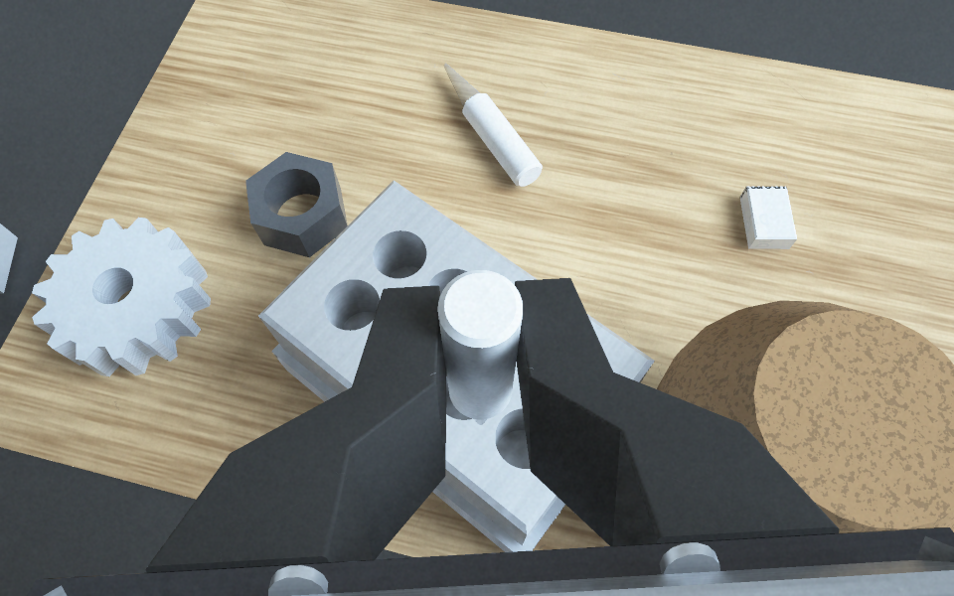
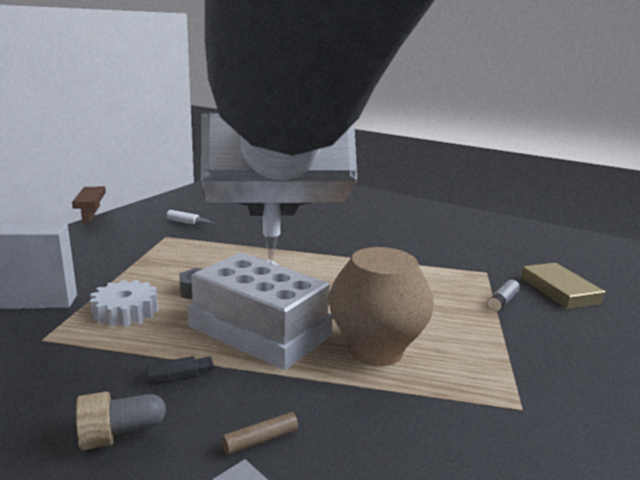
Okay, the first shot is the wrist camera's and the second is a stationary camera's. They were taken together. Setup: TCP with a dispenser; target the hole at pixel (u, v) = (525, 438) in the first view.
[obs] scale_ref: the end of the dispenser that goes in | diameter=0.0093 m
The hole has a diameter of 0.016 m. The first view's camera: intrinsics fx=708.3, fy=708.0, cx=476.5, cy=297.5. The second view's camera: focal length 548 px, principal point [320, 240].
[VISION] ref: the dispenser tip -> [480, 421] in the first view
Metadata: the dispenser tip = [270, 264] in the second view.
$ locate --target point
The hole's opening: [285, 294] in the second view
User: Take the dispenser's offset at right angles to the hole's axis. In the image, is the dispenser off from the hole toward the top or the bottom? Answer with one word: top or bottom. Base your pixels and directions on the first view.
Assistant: bottom
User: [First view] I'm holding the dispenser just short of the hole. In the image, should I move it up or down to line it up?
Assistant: up
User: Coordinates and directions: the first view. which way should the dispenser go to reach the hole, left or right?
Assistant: right
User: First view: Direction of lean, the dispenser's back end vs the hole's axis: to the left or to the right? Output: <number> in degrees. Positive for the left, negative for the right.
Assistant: -1
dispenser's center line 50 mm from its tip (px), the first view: [480, 342]
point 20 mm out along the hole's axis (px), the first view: [529, 418]
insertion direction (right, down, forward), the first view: [0.02, 0.41, 0.91]
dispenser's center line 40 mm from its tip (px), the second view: [271, 213]
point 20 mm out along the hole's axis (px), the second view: [285, 270]
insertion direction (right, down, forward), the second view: [-0.05, 0.93, 0.37]
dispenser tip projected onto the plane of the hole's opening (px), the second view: [270, 295]
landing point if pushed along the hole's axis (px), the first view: [481, 446]
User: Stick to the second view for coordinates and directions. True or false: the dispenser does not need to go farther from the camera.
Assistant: False
